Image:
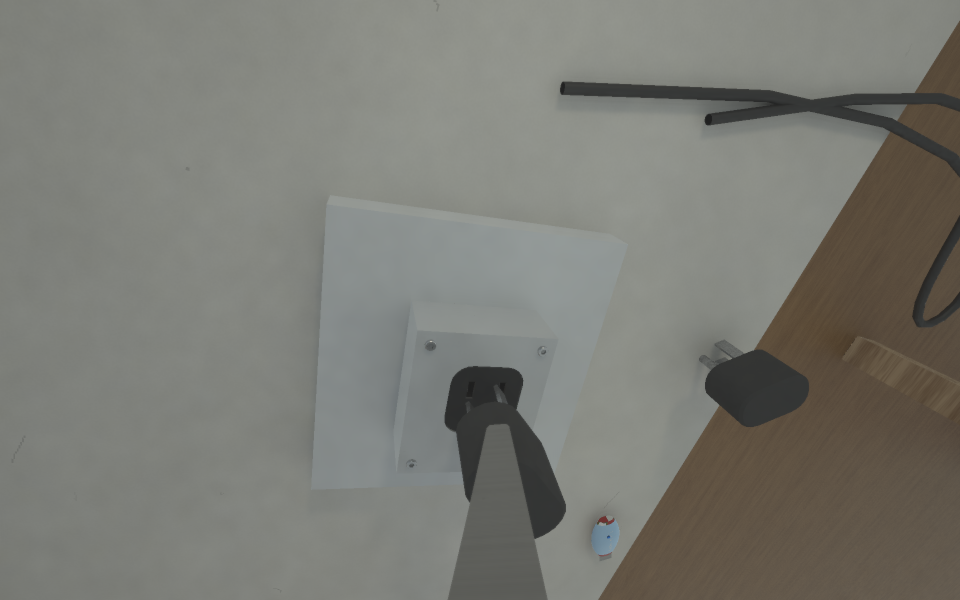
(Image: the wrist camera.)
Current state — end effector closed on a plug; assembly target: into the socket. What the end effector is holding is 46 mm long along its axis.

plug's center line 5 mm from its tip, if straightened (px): [494, 414]
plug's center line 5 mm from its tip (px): [493, 415]

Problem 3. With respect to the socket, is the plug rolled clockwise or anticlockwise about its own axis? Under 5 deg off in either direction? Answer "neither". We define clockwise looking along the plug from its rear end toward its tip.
anticlockwise
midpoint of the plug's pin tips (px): [491, 406]
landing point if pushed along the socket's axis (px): [488, 399]
